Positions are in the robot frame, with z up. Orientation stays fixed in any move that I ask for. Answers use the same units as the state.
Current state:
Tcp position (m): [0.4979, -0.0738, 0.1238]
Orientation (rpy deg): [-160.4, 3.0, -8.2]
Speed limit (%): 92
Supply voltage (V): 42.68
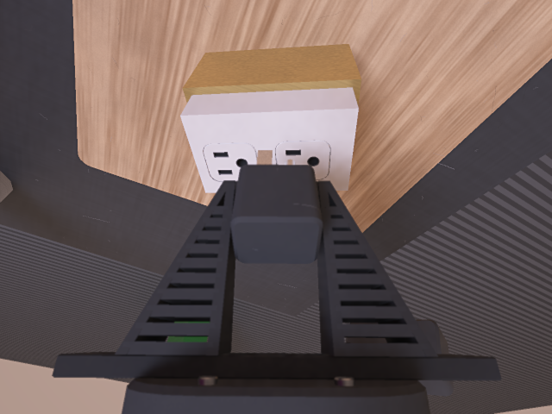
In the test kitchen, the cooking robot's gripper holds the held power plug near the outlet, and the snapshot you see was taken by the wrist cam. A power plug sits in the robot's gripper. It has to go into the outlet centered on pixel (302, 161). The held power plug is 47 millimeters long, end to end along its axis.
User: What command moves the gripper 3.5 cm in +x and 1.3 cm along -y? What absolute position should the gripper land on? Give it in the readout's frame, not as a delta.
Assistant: [0.5329, -0.0868, 0.1238]
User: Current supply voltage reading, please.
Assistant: 42.68 V
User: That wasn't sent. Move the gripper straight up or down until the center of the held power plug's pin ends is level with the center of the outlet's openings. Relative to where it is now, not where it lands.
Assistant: [0.0000, 0.0000, -0.0277]
